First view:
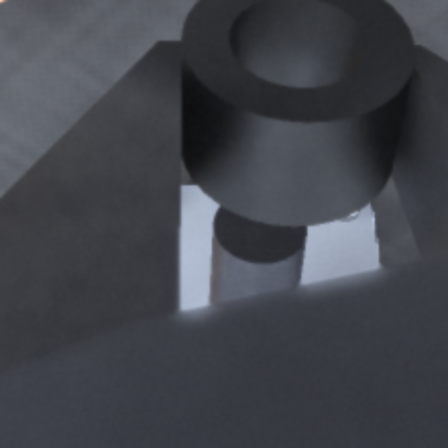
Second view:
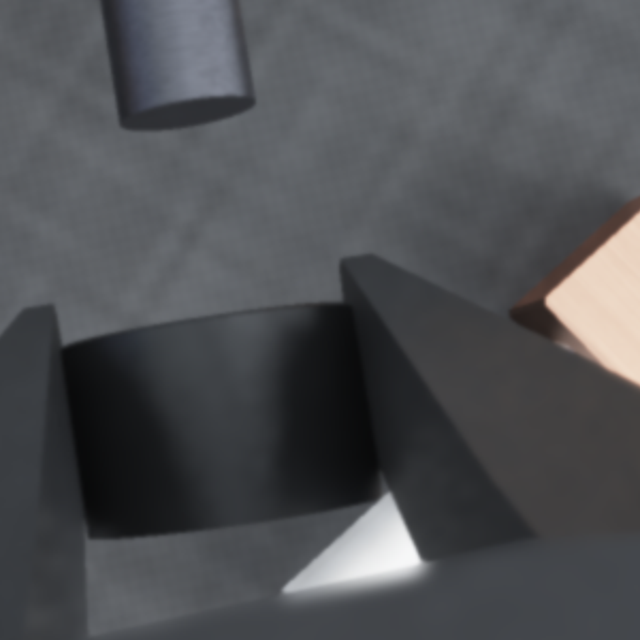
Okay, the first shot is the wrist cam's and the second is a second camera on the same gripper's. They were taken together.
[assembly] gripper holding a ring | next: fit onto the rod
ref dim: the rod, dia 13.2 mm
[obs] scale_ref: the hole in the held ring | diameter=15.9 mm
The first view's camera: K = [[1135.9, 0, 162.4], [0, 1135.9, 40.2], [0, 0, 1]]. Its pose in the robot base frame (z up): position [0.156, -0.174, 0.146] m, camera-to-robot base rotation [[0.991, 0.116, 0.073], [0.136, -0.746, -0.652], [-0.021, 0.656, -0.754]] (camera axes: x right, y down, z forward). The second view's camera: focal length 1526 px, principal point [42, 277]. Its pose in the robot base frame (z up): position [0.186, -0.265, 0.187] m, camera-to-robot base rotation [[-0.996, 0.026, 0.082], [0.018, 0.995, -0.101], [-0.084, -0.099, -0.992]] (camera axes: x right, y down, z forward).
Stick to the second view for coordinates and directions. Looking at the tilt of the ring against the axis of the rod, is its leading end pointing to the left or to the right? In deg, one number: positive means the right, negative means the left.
0
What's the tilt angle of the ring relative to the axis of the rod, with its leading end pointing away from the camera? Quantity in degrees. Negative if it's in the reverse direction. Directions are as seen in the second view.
0
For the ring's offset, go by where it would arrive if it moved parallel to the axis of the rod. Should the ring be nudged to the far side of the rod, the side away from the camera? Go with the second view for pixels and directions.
Yes
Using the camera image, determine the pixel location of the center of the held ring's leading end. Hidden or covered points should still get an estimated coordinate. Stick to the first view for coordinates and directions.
[286, 144]
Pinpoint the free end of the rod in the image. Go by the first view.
[260, 226]
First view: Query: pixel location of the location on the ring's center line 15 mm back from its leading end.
[296, 55]
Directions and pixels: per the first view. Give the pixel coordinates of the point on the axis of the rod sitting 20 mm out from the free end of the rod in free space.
[269, 124]
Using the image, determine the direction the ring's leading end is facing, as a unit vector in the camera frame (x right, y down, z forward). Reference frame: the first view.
[-0.01, 0.75, 0.66]
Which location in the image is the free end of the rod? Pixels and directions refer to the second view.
[187, 114]
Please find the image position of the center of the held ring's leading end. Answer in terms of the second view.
[204, 326]
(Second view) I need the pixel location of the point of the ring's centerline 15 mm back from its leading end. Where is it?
[230, 490]
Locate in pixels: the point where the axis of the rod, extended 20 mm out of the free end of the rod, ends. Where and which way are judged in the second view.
[221, 321]
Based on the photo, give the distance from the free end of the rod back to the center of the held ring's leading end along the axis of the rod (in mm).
20.5 mm
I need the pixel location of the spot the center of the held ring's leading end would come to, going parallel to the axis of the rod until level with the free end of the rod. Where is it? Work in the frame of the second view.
[168, 108]
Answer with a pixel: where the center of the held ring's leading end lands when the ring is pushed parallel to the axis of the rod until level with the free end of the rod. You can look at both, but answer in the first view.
[274, 248]
